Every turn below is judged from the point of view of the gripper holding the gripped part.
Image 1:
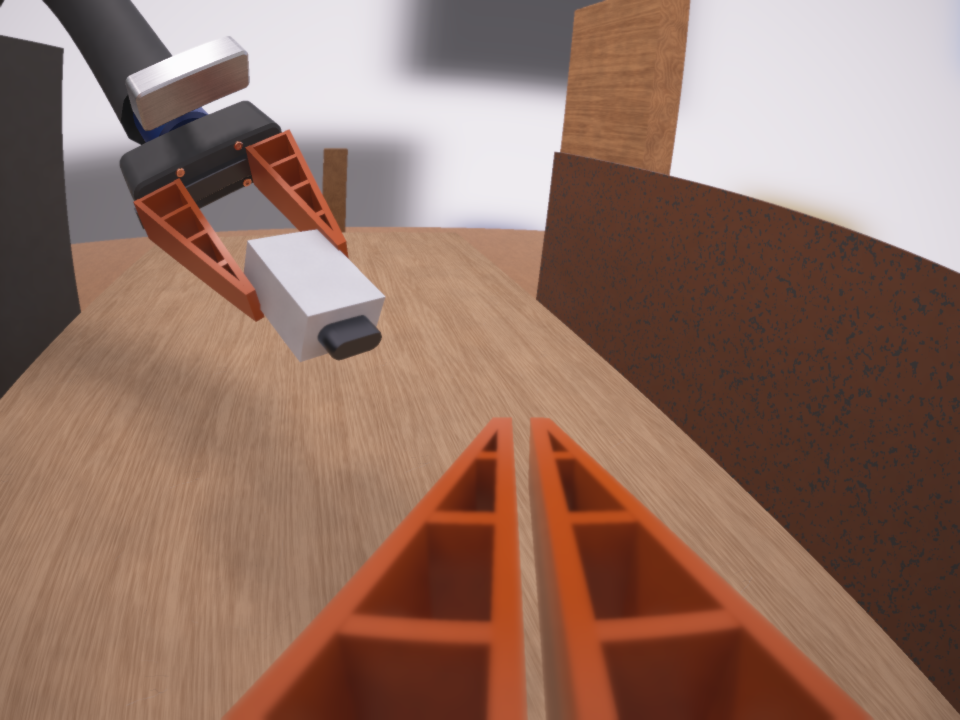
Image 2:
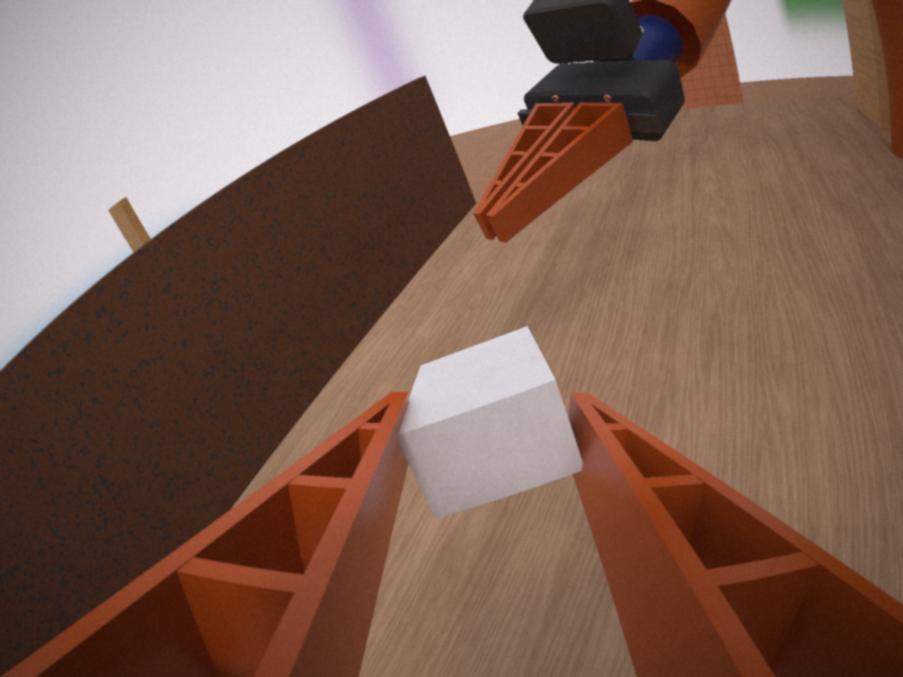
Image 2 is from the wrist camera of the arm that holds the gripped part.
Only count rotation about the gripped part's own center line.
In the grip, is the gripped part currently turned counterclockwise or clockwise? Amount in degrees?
21° counterclockwise

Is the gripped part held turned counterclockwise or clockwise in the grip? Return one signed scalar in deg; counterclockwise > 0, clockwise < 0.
+21

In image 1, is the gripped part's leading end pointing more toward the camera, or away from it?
toward
